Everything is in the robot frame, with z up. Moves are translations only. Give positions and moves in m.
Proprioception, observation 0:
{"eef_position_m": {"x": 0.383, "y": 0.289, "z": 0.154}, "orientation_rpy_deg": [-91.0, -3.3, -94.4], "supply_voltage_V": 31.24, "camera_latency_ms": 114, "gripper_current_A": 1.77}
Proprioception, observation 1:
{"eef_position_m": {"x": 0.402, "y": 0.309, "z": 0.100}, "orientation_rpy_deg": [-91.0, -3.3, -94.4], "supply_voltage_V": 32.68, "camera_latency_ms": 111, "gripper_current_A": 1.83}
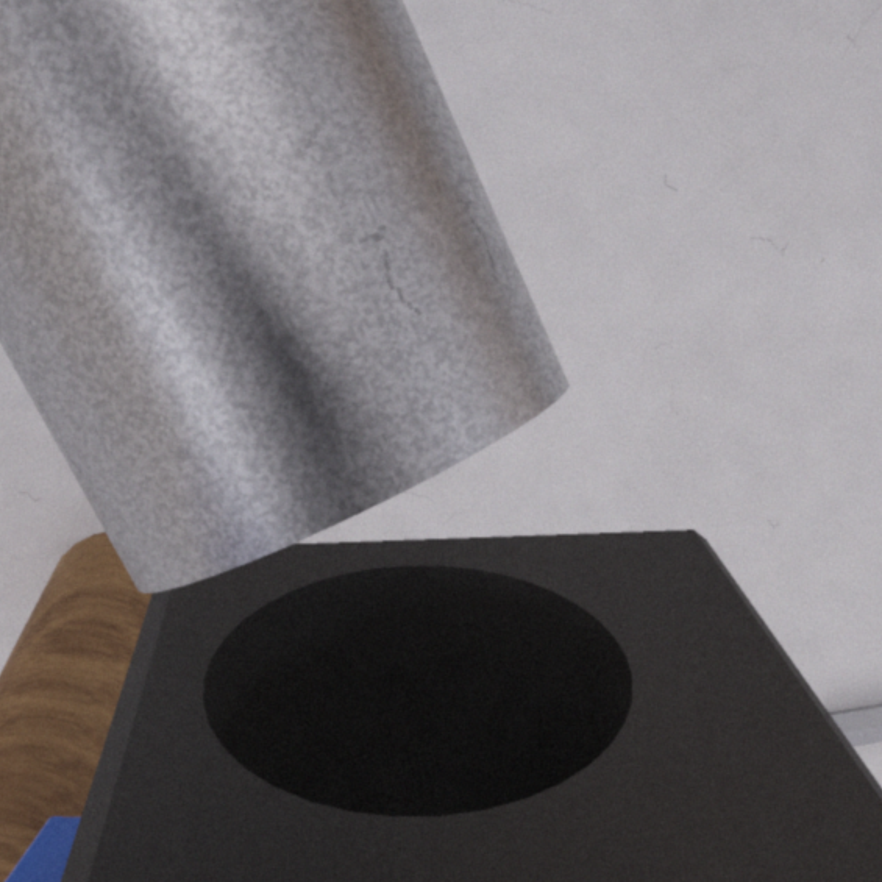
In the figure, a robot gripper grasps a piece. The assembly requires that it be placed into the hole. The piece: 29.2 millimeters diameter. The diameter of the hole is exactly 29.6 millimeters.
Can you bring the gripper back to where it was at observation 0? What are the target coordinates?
{"x": 0.383, "y": 0.289, "z": 0.154}
